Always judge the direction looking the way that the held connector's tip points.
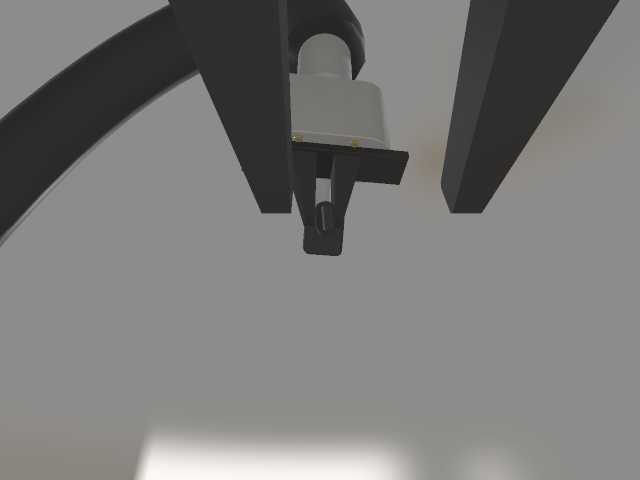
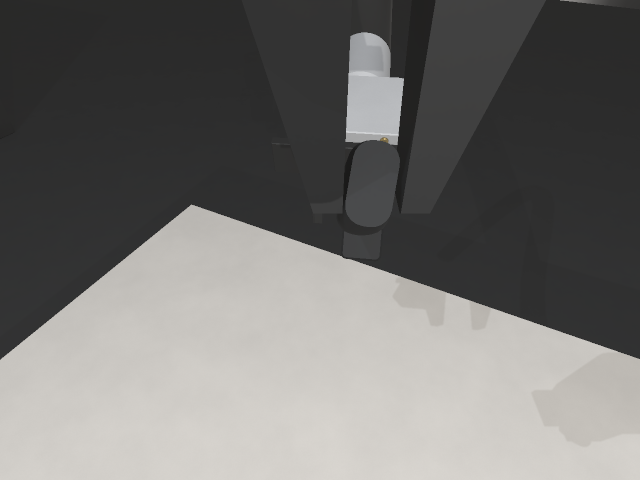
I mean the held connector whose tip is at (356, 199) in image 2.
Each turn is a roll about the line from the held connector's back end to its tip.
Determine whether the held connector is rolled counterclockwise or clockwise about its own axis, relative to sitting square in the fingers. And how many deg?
Clockwise, 9.9°

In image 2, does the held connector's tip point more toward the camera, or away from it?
Away

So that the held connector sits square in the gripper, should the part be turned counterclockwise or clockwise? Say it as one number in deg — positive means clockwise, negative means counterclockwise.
-9.9
